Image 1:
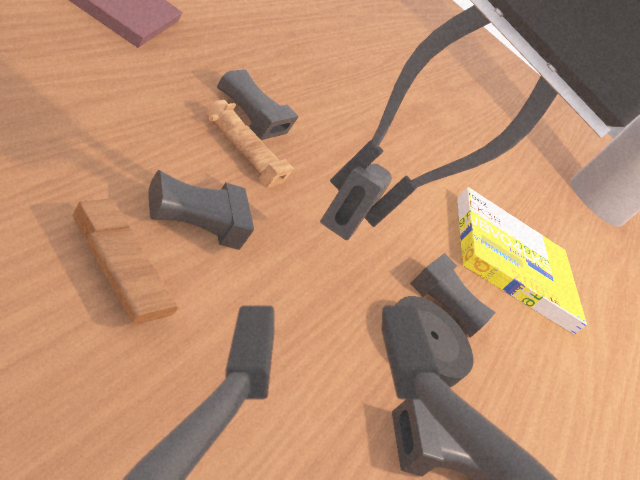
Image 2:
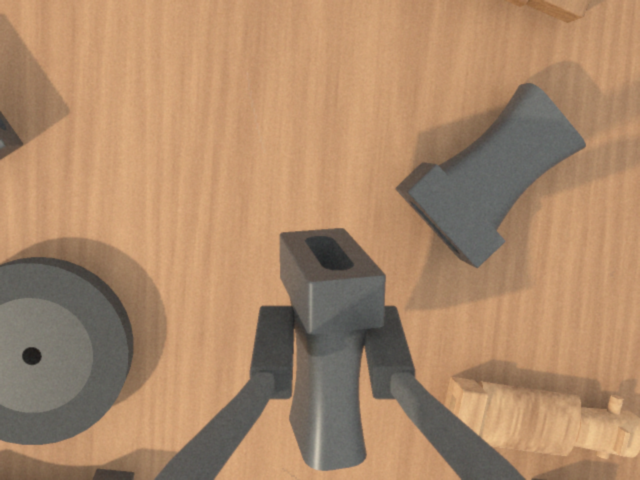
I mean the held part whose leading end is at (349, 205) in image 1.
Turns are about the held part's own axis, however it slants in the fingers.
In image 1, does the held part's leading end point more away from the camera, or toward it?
toward
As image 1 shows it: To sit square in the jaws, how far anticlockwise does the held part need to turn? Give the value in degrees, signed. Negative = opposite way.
-13
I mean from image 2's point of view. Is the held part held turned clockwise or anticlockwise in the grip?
anticlockwise
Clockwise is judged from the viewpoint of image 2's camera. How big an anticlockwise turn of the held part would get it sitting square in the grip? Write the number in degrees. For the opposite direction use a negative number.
-13
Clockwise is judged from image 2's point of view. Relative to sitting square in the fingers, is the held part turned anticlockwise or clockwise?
anticlockwise
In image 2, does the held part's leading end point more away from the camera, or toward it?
toward
